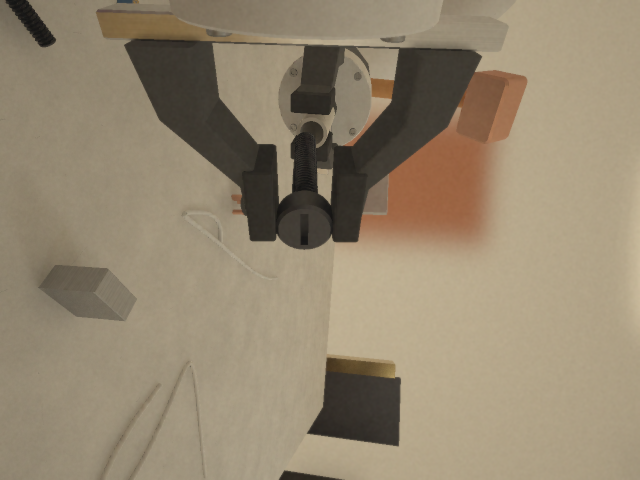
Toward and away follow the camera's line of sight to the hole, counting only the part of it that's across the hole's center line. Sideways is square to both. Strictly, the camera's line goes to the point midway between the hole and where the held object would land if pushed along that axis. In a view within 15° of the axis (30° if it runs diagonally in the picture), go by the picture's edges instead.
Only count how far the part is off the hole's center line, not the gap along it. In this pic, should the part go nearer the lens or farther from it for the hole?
Nearer
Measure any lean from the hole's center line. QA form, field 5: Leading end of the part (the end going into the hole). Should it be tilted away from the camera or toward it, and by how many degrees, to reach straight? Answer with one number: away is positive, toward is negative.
3°
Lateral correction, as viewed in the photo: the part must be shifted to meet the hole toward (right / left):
Right
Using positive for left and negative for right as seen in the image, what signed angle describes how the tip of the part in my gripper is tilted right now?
11°
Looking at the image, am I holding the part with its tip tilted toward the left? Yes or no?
Yes
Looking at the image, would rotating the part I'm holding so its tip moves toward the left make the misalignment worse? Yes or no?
Yes
